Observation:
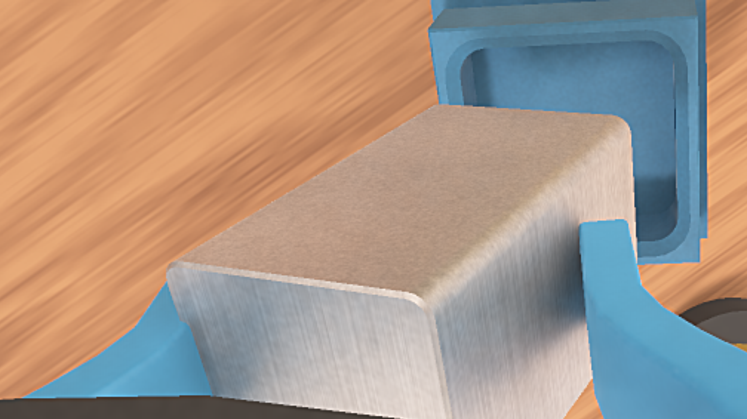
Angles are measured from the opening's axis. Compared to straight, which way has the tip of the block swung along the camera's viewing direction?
Toward the camera

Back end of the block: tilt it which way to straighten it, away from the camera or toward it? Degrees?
Toward the camera, 6°

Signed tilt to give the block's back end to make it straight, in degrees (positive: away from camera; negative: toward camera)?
-6°

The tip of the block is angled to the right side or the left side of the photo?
It is angled to the right side.

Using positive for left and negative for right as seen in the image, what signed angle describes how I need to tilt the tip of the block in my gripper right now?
19°

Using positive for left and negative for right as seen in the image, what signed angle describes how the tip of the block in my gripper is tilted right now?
-19°

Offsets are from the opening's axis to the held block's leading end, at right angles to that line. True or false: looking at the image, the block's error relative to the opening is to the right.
False

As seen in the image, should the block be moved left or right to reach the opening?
Right

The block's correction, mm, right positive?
3.4 mm
